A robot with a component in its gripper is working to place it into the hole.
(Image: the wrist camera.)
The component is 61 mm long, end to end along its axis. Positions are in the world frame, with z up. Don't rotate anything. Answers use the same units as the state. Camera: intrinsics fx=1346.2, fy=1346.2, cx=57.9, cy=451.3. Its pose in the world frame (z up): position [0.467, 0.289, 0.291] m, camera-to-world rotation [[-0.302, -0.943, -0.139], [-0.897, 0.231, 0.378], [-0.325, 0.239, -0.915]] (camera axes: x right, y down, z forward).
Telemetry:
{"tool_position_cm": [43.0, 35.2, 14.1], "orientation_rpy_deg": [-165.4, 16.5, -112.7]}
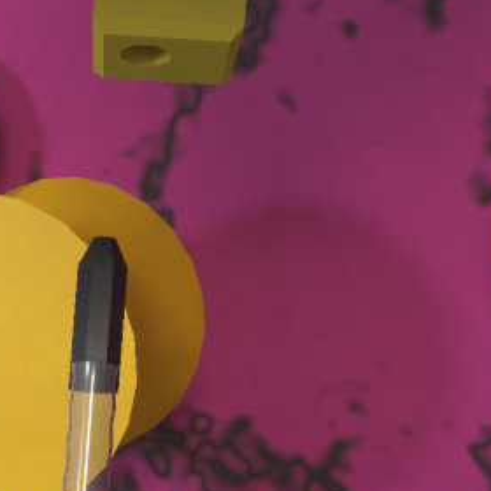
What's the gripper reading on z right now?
14.1

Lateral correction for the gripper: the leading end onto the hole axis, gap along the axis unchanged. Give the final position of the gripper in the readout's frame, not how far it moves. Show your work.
Now at [43.0, 35.2, 14.1]
Move by [-0.2, -0.2, -0.3]
x: 43.0 - 0.2 = 42.8
y: 35.2 - 0.2 = 35.0
z: 14.1 - 0.3 = 13.8
So: [42.8, 35.0, 13.8]
